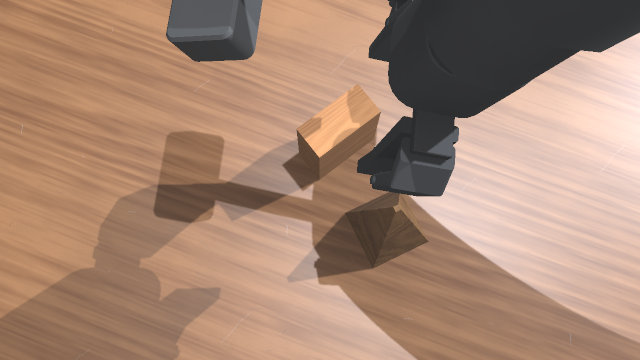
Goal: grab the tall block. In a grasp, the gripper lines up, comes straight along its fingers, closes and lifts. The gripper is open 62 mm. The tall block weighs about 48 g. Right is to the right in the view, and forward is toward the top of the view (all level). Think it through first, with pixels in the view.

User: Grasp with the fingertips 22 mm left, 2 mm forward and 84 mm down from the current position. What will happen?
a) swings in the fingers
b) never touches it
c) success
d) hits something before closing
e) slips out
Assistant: Open fingertips: (335, 190) and (344, 104)
Their height above the table: 34 mm
Way in: a finger hits the tall block at (363, 91).
Answer: d
